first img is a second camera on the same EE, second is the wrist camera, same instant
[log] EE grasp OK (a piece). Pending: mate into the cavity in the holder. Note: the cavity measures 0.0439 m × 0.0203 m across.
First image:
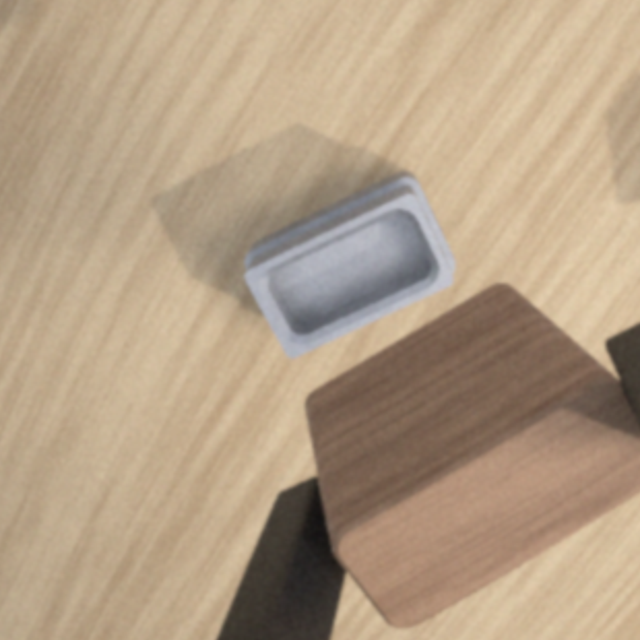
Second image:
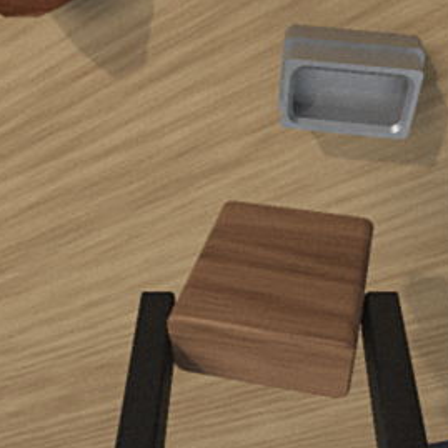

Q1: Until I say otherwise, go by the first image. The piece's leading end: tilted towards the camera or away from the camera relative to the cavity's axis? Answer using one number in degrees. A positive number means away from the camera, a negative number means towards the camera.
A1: 1.1
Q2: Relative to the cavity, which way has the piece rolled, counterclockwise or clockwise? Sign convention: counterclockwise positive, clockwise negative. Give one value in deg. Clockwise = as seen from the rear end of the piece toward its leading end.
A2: 3.3
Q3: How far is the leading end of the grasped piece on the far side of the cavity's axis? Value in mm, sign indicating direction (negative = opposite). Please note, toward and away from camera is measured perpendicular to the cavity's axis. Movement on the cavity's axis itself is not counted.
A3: -5.4
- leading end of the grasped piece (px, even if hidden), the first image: (427, 379)
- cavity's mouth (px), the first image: (348, 278)
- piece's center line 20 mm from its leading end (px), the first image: (453, 424)
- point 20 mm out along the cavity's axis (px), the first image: (347, 299)
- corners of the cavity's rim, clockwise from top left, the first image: (261, 280), (405, 211), (436, 276), (295, 342)
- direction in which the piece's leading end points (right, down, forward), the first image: [-0.25, -0.28, 0.93]
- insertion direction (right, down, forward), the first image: [-0.12, -0.31, 0.94]
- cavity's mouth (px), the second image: (349, 100)
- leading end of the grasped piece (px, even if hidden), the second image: (295, 235)
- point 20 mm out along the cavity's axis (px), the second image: (349, 126)
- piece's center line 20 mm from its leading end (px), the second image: (282, 280)
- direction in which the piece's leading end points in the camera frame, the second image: [0.22, -0.68, 0.70]
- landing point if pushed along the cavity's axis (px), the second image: (306, 93)
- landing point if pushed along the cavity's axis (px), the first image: (406, 256)
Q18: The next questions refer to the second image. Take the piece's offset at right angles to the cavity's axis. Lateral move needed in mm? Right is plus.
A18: 16.5 mm
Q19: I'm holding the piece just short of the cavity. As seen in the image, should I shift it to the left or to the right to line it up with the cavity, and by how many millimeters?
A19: To the right, 16.5 mm
